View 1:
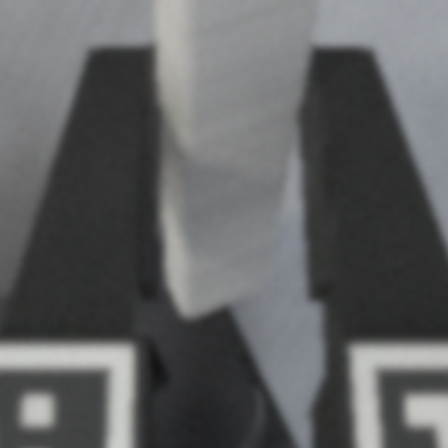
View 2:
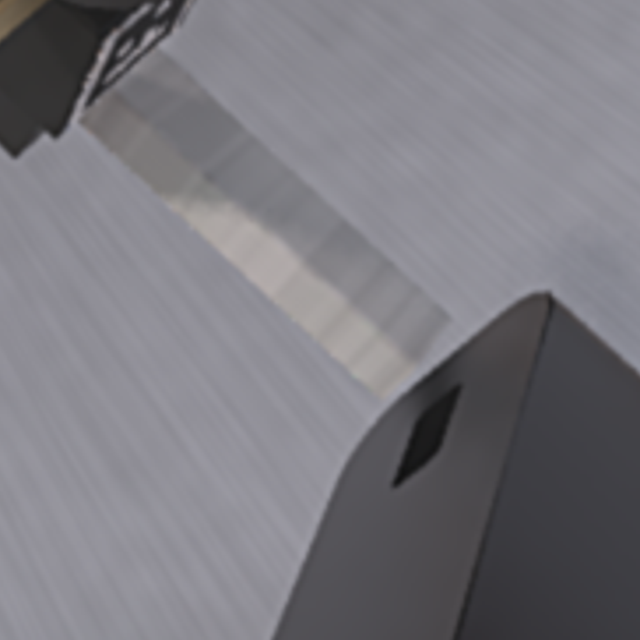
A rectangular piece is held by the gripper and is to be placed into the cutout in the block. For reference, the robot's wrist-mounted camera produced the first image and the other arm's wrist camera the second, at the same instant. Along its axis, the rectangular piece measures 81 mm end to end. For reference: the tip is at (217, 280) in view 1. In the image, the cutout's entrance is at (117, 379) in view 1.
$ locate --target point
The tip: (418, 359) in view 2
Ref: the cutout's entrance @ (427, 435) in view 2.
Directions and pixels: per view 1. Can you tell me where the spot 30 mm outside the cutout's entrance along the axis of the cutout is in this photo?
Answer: (66, 342)
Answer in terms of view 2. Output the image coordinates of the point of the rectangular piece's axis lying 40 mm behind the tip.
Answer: (132, 96)
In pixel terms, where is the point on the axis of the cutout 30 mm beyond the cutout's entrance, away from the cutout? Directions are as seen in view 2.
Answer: (184, 225)
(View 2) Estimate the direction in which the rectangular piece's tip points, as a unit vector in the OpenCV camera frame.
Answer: [0.74, 0.67, 0.02]
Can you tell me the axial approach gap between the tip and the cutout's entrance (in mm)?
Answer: 1.3 mm
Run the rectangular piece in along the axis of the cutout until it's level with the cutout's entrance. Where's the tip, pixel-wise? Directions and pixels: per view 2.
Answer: (427, 367)
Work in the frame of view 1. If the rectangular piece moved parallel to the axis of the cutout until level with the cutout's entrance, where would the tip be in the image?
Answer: (218, 282)
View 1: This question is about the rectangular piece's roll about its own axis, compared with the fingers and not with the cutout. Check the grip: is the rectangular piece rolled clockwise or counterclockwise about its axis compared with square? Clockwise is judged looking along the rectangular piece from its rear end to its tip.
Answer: counterclockwise
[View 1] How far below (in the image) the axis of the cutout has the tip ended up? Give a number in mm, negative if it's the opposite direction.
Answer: -12.0
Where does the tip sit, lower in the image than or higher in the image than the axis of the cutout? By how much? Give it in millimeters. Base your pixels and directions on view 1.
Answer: higher, 12.0 mm
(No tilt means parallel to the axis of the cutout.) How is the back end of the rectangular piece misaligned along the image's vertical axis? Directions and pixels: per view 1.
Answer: Tilted up
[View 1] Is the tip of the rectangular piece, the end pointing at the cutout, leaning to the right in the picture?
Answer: No
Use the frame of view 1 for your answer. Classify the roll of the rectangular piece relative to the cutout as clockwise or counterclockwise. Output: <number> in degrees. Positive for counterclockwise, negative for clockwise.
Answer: -2
